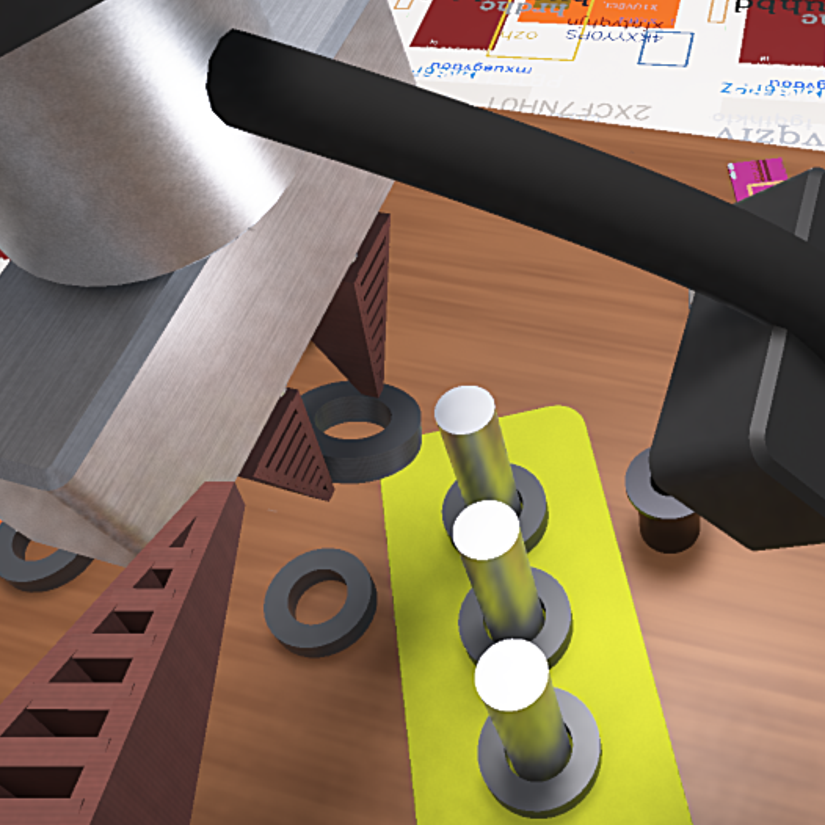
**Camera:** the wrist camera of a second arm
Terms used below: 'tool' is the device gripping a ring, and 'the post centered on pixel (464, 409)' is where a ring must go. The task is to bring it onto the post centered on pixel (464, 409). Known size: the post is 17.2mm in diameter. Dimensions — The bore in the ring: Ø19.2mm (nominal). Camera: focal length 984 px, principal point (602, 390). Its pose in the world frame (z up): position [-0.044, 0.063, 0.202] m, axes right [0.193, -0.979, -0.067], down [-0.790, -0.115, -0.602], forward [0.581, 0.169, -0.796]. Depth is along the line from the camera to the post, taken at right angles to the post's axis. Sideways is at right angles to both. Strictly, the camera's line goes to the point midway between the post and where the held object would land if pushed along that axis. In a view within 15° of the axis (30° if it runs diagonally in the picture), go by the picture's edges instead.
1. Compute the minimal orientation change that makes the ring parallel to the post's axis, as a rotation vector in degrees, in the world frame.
[-5, -21, 0]

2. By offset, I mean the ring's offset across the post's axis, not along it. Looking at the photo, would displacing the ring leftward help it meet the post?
No

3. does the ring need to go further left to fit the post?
no

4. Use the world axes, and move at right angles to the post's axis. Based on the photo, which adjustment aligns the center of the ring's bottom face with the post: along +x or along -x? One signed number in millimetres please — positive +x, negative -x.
+24.4

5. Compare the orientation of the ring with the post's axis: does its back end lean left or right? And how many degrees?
right, 16.0°

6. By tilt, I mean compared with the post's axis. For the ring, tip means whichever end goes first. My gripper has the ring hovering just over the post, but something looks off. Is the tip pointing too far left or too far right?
Too far left.

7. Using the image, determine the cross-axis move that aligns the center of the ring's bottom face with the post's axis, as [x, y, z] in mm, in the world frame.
[24.4, -20.2, 0.0]

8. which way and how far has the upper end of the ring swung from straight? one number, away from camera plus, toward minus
+14.6°

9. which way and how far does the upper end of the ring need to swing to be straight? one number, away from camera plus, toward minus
-14.6°

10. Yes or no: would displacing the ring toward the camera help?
No

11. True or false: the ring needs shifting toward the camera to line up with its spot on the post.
False
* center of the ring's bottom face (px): (354, 442)
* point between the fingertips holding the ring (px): (348, 440)
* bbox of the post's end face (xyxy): [434, 385, 494, 434]
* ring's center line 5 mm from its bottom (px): (354, 427)
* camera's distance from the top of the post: 28.2 cm
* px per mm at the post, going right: 3.6
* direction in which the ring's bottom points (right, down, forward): [-0.09, 0.83, 0.55]
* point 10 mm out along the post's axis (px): (458, 388)
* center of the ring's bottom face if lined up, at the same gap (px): (455, 378)
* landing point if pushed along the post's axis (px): (368, 472)
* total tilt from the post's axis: 21.5°
